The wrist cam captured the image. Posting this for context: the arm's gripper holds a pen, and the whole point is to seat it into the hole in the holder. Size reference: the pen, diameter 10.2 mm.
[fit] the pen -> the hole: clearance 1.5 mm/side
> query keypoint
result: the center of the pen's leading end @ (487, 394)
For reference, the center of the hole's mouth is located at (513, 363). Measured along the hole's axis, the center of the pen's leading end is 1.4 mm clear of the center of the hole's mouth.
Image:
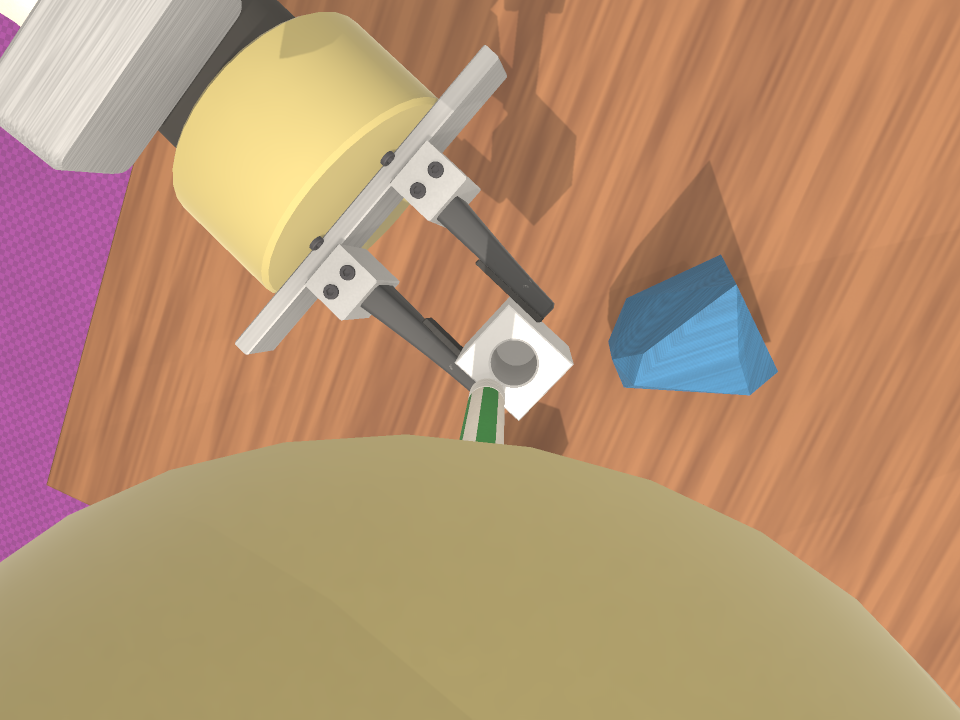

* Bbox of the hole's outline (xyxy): [490, 340, 536, 385]
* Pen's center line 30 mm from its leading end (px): (483, 426)
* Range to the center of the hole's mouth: 20.1 cm
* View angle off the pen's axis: 15.0°
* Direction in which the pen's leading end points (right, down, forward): [0.04, -0.21, 0.98]
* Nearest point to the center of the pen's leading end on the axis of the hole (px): (513, 364)
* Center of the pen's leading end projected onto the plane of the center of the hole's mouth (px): (487, 393)
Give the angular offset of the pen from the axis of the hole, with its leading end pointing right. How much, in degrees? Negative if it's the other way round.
-2.0
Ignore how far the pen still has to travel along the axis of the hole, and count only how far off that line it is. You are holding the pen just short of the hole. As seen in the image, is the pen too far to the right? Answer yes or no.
No
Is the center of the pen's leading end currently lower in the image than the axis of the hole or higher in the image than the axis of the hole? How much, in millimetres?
Lower, 9 mm
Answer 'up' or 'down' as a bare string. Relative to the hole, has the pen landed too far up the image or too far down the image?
down
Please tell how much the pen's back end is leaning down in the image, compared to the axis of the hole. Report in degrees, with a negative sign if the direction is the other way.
1.1
